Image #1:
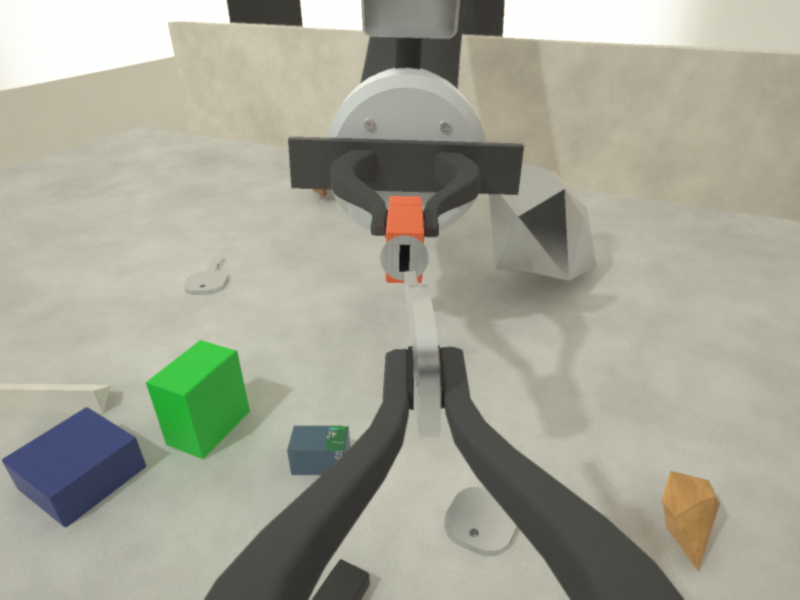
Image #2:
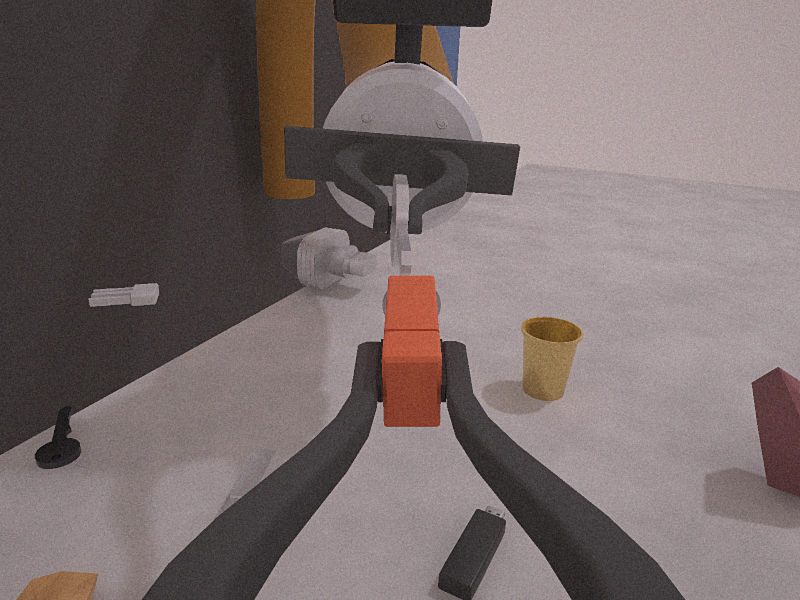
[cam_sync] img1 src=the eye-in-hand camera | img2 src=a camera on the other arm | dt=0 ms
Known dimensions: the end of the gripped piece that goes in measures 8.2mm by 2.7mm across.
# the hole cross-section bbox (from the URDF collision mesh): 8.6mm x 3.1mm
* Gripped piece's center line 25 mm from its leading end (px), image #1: (417,328)
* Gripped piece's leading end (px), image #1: (409,281)
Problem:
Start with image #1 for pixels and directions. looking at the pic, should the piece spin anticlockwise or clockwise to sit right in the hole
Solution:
clockwise
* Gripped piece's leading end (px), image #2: (406,269)
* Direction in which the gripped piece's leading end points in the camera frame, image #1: [-0.07, -0.45, 0.89]
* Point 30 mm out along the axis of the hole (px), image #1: (403,306)
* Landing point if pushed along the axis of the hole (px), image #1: (409,254)
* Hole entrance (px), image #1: (404,258)
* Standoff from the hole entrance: 18.2 mm
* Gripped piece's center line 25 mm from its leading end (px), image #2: (401,235)
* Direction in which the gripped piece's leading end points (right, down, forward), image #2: [0.07, 0.47, -0.88]
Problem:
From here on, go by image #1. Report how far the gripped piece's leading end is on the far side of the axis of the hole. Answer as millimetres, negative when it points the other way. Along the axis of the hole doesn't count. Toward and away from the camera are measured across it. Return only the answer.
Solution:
-1.2
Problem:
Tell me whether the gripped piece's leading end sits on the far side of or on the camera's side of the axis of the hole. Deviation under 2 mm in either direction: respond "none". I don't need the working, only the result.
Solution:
none
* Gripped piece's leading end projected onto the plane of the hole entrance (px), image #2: (405,300)
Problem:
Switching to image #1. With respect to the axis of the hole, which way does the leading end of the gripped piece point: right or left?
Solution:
Left
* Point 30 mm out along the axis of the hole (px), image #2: (411,256)
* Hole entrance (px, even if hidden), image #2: (411,305)
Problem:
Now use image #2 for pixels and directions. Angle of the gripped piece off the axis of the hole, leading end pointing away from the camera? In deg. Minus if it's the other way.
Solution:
0
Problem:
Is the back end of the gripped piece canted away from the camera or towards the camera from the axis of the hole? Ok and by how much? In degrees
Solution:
0°
